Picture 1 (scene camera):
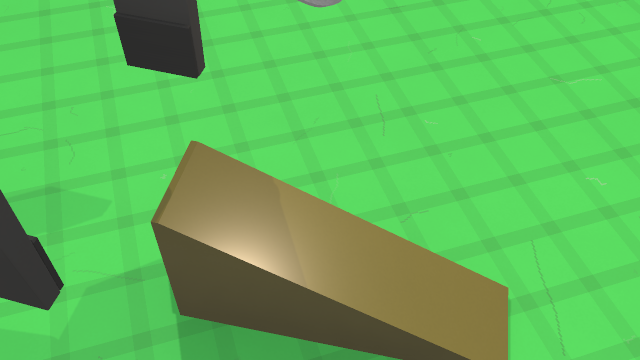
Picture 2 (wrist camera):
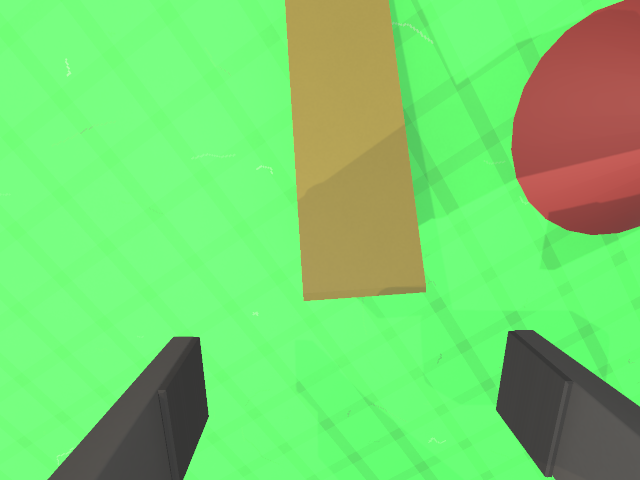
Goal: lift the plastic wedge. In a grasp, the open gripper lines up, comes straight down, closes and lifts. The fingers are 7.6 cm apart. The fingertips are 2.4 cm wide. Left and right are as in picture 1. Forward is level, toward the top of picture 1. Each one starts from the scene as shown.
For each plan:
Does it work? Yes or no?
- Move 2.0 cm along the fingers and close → No
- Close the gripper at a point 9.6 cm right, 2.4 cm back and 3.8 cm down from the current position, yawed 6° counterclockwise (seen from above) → Yes
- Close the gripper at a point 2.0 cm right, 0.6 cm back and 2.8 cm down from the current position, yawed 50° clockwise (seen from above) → No
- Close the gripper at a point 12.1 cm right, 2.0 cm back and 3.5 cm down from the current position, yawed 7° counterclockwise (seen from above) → No
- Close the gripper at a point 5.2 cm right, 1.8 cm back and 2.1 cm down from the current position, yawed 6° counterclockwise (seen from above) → Yes
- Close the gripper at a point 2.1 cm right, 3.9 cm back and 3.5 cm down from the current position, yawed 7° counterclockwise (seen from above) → No
